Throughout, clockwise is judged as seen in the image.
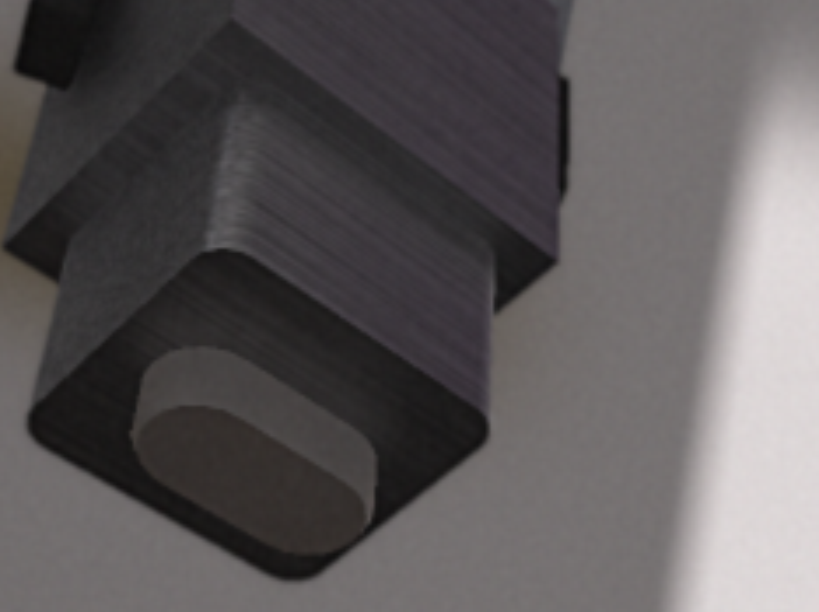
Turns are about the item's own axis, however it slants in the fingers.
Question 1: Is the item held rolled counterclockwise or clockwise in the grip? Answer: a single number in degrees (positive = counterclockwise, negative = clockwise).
-22
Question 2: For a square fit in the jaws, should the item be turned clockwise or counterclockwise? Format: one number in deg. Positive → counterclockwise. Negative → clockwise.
22
